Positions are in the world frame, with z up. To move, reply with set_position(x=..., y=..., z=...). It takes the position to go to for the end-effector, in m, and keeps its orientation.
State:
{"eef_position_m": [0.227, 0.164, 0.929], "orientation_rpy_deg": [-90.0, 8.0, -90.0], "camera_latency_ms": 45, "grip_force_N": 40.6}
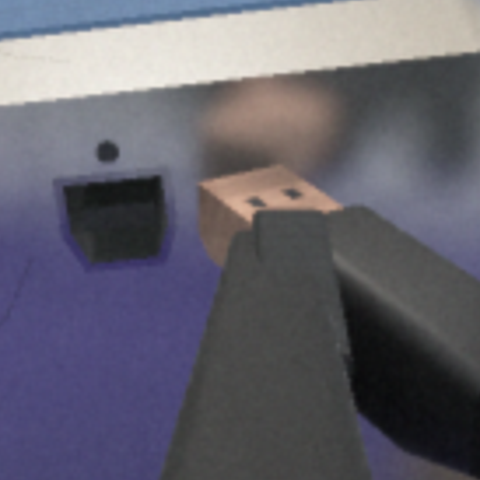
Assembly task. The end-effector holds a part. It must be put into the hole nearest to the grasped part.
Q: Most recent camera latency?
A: 45 ms
